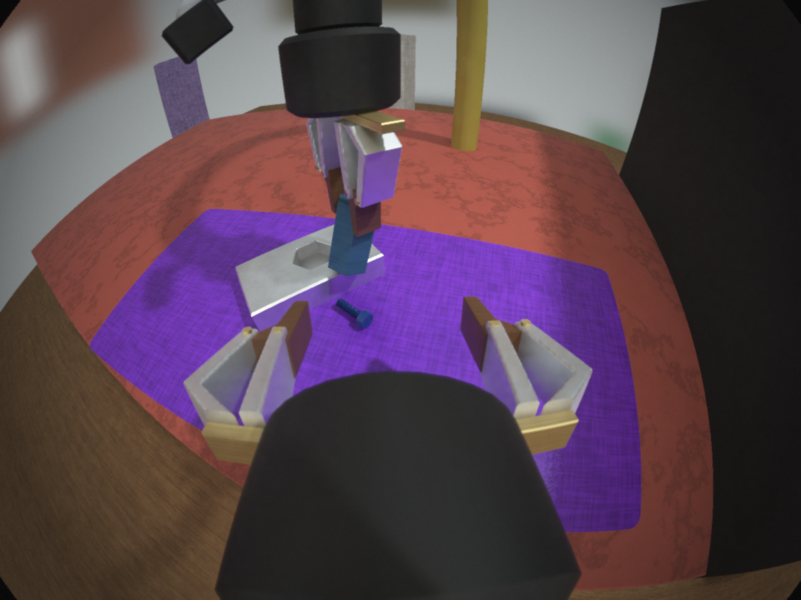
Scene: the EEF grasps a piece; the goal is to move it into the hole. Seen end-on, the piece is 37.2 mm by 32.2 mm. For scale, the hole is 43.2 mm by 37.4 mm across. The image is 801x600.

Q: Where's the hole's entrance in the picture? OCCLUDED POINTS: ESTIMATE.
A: (313, 254)
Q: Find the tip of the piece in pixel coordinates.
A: (347, 264)
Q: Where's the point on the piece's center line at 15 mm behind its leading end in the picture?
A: (349, 249)
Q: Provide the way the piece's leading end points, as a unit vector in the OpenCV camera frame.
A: [-0.25, 0.77, 0.58]
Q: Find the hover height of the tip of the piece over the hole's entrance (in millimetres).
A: 6.1
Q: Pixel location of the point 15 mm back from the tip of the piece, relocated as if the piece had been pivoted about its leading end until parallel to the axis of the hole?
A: (345, 251)
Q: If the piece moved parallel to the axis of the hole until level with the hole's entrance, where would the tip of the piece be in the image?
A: (348, 269)
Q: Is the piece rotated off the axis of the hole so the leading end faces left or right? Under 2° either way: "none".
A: Left
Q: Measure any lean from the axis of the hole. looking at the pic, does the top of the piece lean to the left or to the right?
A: right
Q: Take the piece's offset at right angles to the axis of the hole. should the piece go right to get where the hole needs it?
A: no
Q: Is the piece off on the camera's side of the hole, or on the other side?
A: the camera's side
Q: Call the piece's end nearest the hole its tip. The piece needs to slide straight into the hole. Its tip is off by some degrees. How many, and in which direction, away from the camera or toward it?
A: 7 degrees, toward the camera.
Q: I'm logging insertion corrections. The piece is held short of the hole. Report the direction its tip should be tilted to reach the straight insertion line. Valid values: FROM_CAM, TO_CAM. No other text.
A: FROM_CAM
